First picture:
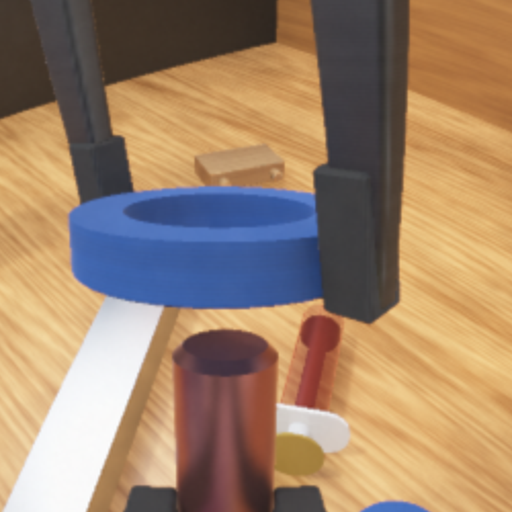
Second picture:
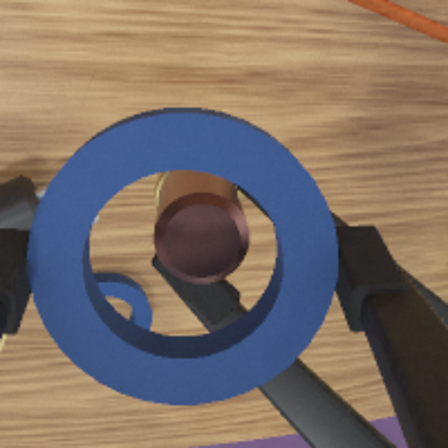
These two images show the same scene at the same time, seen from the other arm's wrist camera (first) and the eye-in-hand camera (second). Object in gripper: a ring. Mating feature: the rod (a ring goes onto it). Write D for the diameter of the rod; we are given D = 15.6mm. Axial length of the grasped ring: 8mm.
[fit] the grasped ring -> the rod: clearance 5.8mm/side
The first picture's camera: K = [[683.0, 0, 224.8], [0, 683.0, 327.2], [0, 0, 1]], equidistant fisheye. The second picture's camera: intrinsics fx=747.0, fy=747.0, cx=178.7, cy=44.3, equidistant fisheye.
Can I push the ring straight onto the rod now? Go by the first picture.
Yes. It's lined up and straight, so push it straight on.
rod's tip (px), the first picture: (225, 343)
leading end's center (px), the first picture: (219, 263)
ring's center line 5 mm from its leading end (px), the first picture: (219, 229)
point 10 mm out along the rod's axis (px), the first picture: (225, 277)
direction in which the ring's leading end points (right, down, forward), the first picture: [0.00, 0.94, 0.35]
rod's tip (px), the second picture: (202, 241)
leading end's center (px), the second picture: (182, 251)
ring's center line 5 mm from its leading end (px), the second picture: (183, 261)
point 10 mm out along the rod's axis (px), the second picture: (203, 260)
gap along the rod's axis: 11.1 mm
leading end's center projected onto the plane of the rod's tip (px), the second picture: (182, 230)
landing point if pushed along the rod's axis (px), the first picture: (219, 335)
